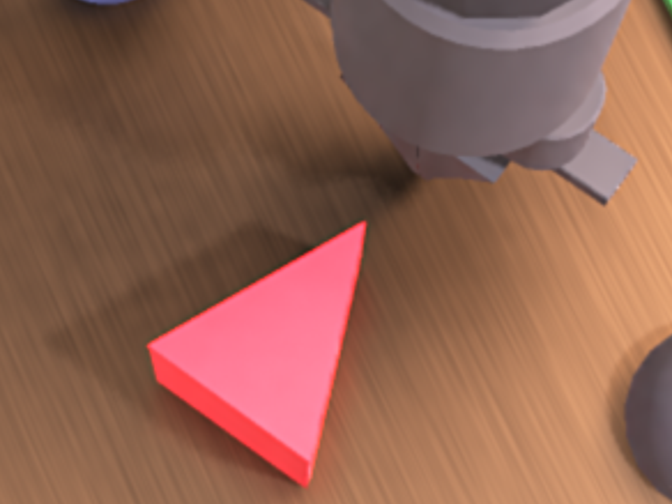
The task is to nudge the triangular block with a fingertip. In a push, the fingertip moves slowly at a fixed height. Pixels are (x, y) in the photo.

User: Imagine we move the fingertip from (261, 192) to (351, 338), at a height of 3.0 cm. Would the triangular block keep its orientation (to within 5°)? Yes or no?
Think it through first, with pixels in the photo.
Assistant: In the photo, it goes mostly down.
The center of mass is at (274, 360). Projected to the push's height, it's at (274, 354).
The push's line passes right of the center of mass.
Pushing down, right of the center of mass, turns it clockwise.
Answer: No
